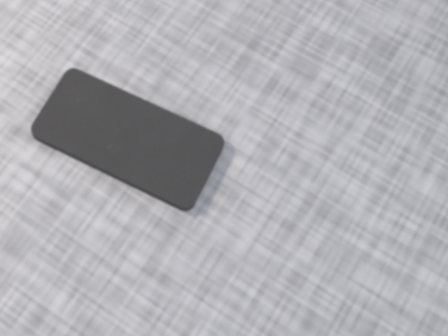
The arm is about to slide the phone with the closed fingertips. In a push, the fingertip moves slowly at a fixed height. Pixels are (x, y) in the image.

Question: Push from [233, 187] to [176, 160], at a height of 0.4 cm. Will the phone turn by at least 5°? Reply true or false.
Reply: false
